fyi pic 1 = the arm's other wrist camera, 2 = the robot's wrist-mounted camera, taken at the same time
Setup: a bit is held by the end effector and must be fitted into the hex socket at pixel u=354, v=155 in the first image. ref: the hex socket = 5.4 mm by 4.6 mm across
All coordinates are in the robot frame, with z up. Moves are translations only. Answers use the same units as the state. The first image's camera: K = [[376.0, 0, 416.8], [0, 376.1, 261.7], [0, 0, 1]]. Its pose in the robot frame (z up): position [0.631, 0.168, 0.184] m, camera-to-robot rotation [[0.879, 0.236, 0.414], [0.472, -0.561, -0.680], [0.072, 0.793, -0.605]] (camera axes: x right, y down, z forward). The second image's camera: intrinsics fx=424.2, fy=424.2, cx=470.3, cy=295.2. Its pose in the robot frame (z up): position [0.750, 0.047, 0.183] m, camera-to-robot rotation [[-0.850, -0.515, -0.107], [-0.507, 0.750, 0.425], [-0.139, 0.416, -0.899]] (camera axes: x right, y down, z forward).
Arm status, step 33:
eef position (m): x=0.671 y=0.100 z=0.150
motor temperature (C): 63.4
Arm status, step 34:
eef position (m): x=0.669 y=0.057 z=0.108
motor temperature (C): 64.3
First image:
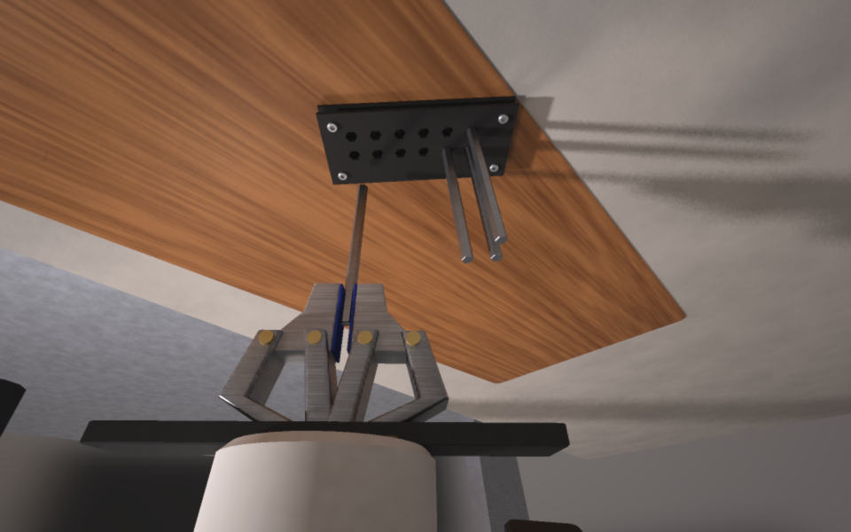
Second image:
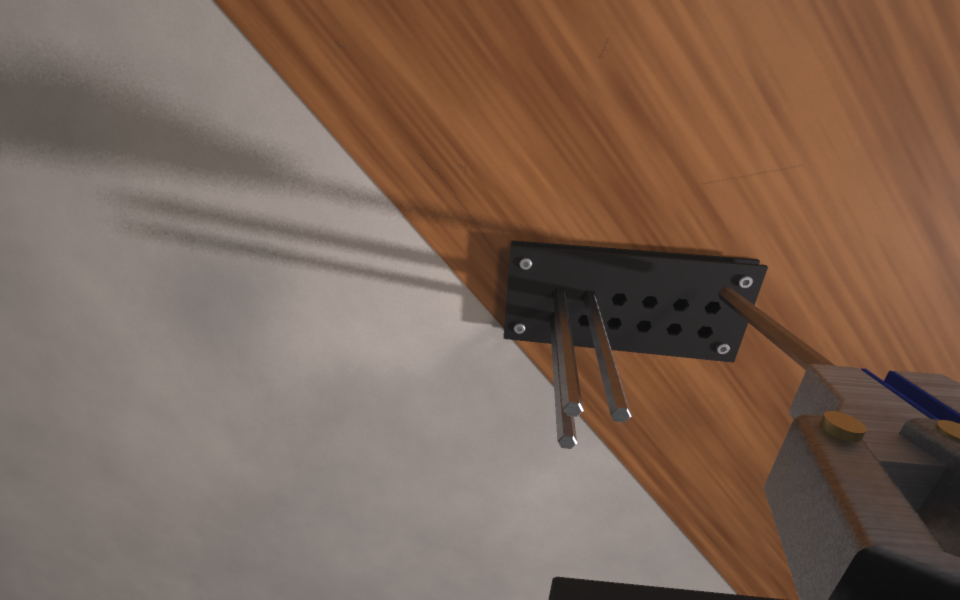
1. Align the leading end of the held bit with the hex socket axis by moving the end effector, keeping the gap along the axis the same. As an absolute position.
x=0.662 y=0.064 z=0.108
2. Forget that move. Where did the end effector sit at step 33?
x=0.671 y=0.100 z=0.150
